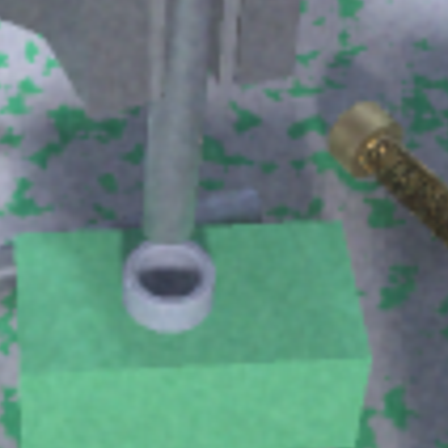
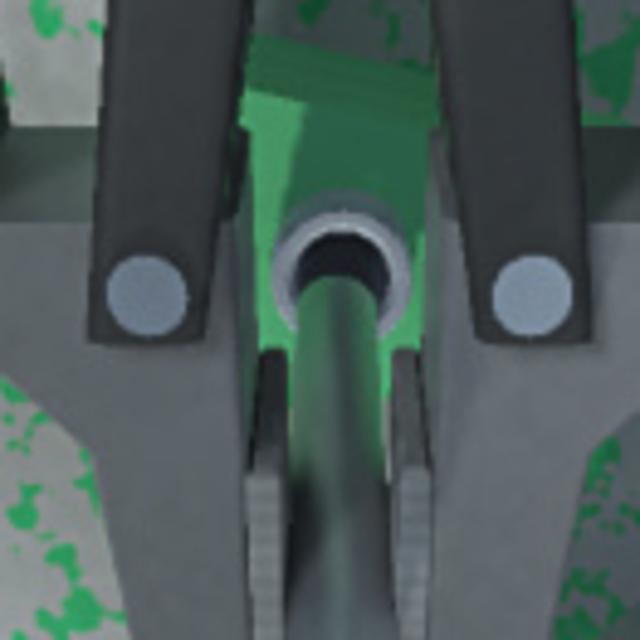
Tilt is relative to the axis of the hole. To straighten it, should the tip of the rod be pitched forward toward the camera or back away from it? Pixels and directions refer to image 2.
The tip should be pitched back away from the camera.

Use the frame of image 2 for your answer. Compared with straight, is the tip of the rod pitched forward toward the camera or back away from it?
The tip is pitched forward toward the camera.
